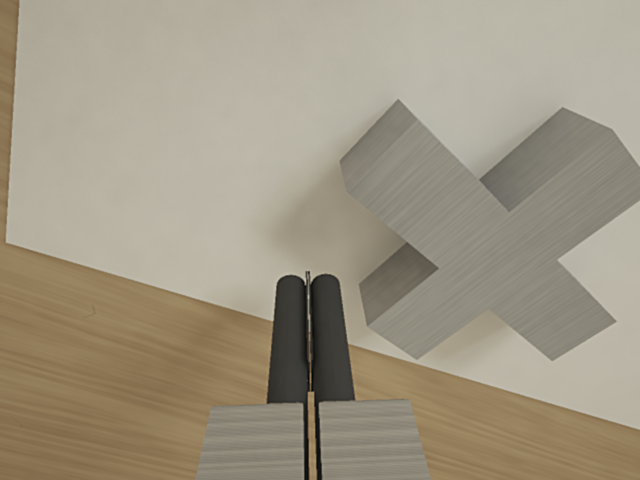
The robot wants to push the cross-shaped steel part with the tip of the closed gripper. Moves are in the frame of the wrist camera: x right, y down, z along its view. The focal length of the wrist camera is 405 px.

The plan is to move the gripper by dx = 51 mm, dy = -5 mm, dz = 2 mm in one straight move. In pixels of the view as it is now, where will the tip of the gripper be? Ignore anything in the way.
(459, 269)

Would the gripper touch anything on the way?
Yes
